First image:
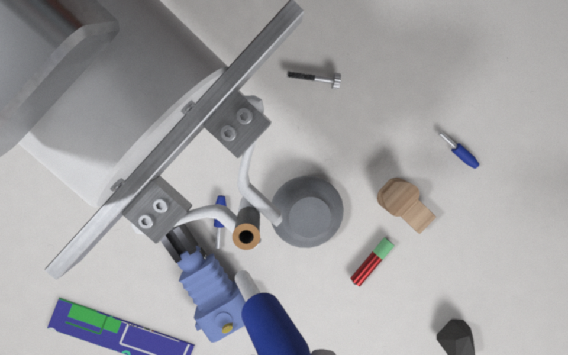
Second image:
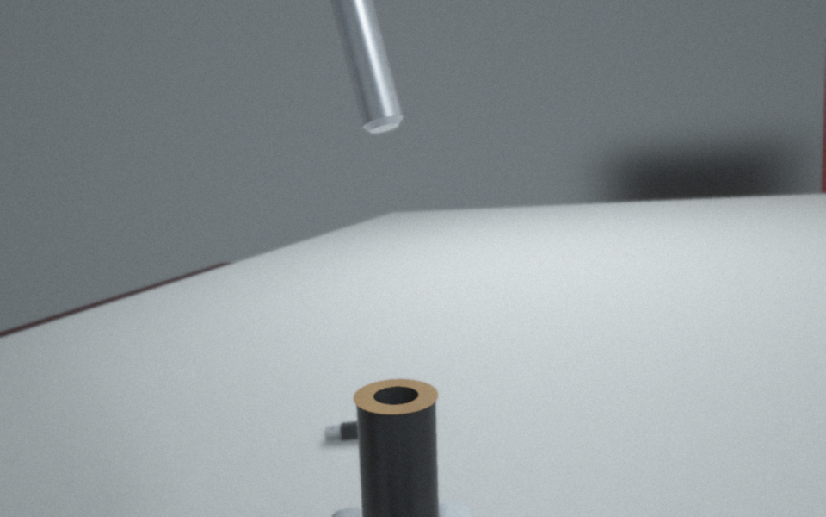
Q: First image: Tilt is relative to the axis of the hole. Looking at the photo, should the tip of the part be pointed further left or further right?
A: It should be pointed further right.
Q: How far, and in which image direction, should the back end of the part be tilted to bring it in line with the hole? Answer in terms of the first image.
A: 16° to the left
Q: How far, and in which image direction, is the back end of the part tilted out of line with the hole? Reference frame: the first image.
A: 16° to the right
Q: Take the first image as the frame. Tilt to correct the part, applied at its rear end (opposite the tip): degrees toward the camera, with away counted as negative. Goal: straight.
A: -4°
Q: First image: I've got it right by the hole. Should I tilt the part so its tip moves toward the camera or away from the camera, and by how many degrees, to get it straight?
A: Tip toward the camera, 4°
